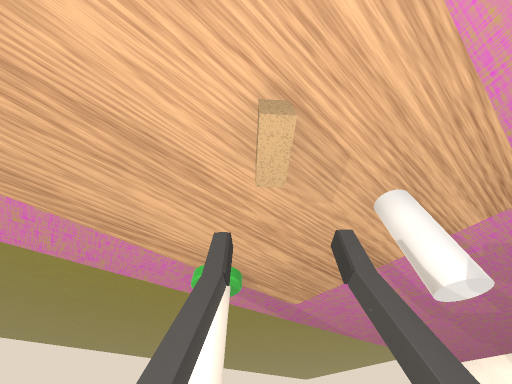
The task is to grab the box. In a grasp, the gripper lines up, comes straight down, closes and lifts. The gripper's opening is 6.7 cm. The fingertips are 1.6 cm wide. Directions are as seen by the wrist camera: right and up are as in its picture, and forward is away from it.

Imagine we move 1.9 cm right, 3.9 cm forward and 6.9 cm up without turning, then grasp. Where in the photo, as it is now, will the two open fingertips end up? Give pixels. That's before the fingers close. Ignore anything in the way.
[259, 149] and [336, 147]

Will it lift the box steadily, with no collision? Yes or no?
No

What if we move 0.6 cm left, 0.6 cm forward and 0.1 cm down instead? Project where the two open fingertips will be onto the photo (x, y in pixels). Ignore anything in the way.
[224, 239] and [320, 237]

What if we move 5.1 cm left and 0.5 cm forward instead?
[159, 238] and [255, 236]
